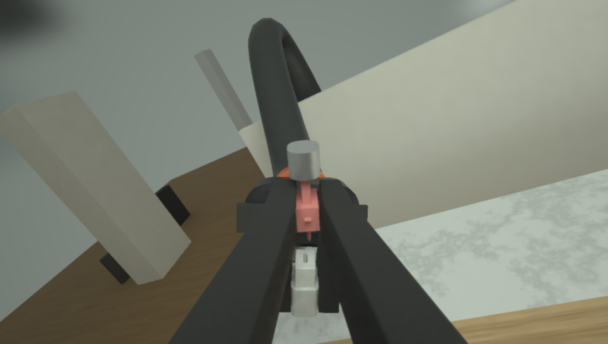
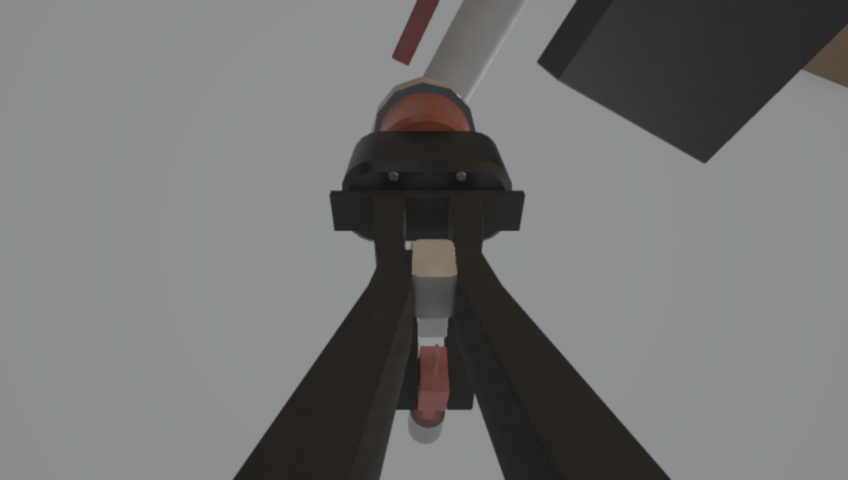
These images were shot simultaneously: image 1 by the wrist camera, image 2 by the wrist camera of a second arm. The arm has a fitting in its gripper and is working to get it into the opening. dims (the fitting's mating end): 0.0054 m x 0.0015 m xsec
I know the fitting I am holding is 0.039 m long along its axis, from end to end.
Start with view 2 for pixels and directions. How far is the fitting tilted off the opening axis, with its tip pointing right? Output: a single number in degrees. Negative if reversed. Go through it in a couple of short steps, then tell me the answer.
Tip at (437, 349)
30 mm back along its center line: (427, 407)
If it were straight, that would be at (434, 407)
The difference has a component of 7.7 px left
At about 3.02 px/mm, that's 7.7 / 3.02 = 2.5 mm
Its rear end leans asin(2.5 / 30) = 5° that way, so its tip points right
Answer: 5
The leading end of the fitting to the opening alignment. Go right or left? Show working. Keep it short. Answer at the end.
Tip at (437, 349), opening at (432, 321)
Gap along the axis ≈ 6.8 mm
Pushed straight in, it lands at (438, 334)
Its miss has a component of 6.5 px right
Scale that way ≈ 3.55 px/mm
Offset = 6.5 / 3.55 = 1.8 mm
Answer: left
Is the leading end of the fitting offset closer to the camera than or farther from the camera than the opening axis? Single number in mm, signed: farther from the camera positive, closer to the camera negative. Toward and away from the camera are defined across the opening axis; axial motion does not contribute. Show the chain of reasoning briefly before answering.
Tip at (437, 349), opening at (432, 321)
Gap along the axis ≈ 6.8 mm
Pushed straight in, it lands at (438, 334)
Its miss has a component of 11.9 px closer to the camera
Scale that way ≈ 2.75 px/mm
Offset = 11.9 / 2.75 = 4.3 mm
Answer: -4.3
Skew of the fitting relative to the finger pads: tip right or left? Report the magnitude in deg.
right, 5°
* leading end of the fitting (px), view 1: (309, 237)
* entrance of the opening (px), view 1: (305, 258)
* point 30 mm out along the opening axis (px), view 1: (307, 191)
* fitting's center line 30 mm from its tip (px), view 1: (304, 170)
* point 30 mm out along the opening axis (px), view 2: (430, 383)
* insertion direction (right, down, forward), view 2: [0.00, -0.80, -0.60]
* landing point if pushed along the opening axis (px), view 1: (308, 251)
